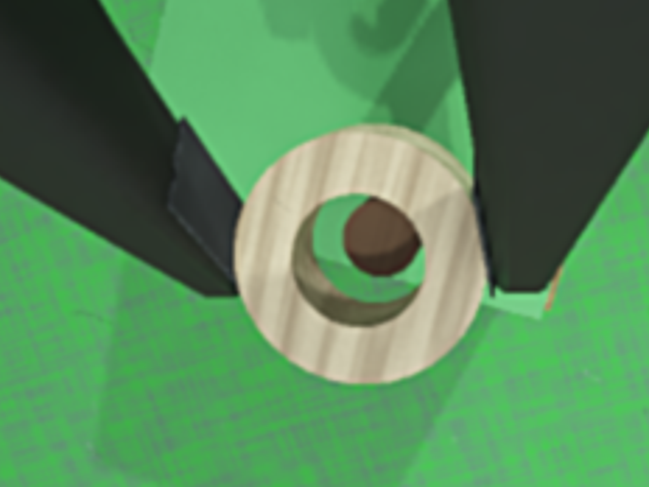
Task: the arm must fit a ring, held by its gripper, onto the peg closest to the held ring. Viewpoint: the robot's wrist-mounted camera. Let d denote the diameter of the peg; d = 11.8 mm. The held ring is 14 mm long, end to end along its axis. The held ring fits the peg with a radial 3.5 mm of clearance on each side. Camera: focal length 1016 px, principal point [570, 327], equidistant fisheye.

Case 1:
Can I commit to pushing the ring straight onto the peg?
Yes. It's lined up and straight, so push it straight on.
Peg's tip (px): [380, 239]
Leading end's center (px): [374, 241]
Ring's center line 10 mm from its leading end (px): [362, 255]
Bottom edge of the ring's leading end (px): [379, 354]
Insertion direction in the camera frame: [-0.02, -0.28, 0.96]
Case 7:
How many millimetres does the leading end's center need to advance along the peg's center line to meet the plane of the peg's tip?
Unclear from nearly end-on: about 0 to 3 mm. A look from the side would help.
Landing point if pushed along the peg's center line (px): [374, 241]
